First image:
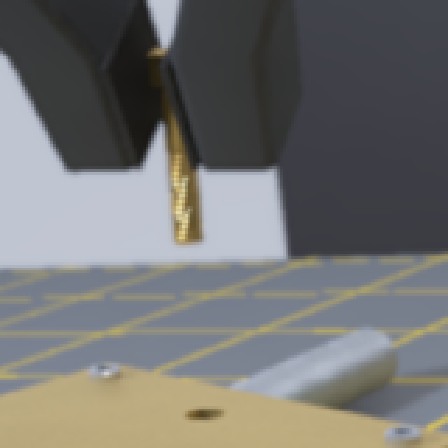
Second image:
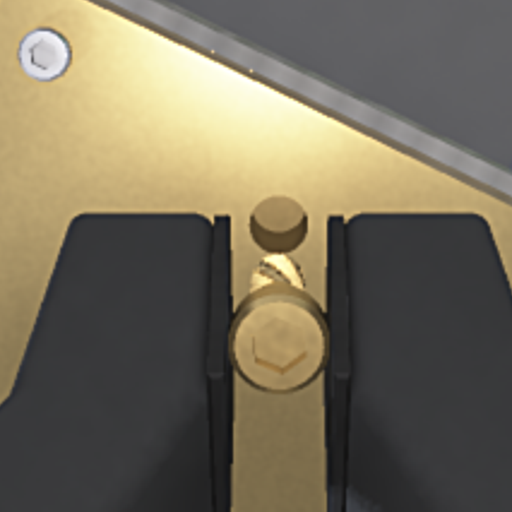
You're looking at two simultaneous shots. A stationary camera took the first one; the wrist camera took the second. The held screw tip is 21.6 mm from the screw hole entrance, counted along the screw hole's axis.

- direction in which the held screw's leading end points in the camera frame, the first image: [0.05, 0.93, 0.37]
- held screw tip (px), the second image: (278, 280)
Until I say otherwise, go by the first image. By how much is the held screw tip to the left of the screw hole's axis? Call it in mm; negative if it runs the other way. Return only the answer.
0.4
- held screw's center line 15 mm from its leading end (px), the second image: (278, 322)
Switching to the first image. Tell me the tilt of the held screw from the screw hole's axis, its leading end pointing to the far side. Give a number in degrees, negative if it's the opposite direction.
0
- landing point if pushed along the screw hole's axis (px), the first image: (201, 416)
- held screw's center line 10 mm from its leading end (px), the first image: (182, 156)
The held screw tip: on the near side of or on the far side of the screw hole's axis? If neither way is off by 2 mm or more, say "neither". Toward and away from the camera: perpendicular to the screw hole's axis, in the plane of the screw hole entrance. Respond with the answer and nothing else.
neither
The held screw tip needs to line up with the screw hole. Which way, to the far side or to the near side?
far side
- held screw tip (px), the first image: (188, 241)
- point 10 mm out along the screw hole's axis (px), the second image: (278, 243)
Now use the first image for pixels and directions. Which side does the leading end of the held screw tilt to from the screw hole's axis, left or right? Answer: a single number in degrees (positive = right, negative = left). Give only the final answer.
0
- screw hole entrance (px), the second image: (278, 225)
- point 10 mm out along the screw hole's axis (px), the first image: (198, 335)
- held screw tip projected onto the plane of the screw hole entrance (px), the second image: (277, 235)
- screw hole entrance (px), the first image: (204, 414)
